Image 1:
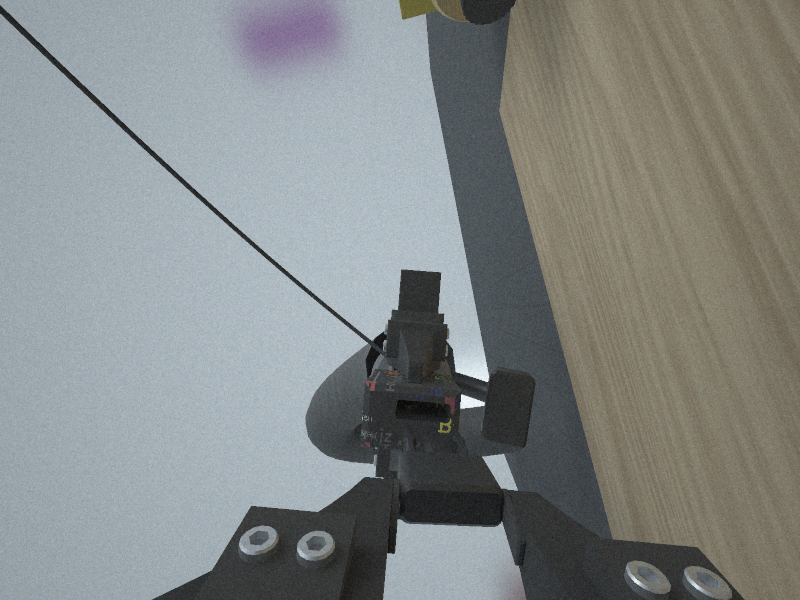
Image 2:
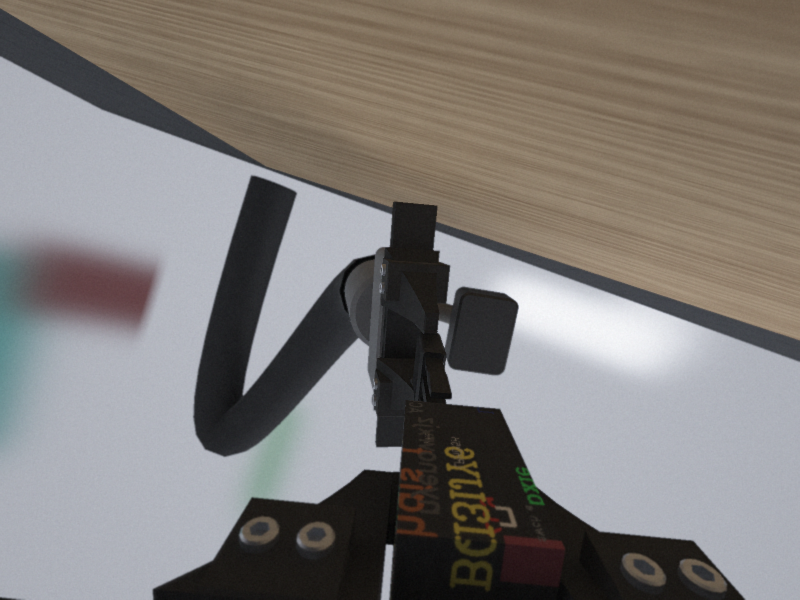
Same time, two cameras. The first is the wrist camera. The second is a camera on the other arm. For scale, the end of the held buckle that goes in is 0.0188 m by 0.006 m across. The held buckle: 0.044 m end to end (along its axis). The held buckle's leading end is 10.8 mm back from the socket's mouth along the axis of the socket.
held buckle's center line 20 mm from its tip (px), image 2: (431,387)
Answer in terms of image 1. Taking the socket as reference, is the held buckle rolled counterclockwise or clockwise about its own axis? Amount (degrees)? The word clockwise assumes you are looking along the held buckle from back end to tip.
1° counterclockwise
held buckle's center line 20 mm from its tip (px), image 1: (438,460)
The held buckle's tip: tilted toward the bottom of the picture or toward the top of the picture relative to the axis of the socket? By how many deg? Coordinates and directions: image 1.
4° up
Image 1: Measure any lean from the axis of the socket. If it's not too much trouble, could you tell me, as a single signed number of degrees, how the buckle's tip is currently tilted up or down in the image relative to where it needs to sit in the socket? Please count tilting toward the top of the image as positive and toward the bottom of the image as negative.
+4°
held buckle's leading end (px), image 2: (438,420)
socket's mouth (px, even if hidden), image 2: (459,450)
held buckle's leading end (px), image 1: (430,435)
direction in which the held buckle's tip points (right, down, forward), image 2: [0.02, 0.25, -0.97]
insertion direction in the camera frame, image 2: [-0.04, 0.18, -0.98]
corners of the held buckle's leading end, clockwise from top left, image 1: (405,425), (456,427), (454,445), (403,443)
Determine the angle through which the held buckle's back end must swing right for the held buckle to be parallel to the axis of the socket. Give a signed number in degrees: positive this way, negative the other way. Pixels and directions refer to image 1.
-3
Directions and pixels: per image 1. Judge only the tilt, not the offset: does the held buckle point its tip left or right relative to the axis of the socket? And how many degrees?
3° left
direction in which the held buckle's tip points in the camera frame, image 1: [-0.04, -0.01, 1.00]
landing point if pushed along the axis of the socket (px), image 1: (428,426)
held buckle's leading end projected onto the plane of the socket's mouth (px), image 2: (440,440)
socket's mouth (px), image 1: (423,411)
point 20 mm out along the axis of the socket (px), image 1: (425,426)
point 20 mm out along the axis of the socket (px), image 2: (452,414)
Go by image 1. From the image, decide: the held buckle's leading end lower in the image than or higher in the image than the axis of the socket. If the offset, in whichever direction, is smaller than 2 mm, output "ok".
lower
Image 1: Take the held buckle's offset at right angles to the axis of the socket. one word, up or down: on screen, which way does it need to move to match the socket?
up
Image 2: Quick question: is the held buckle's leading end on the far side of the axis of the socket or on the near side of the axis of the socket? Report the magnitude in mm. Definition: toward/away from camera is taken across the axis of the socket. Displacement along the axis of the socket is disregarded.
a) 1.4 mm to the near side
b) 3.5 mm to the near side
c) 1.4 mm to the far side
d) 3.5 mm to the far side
b
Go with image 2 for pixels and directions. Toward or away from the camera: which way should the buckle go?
Away from the camera
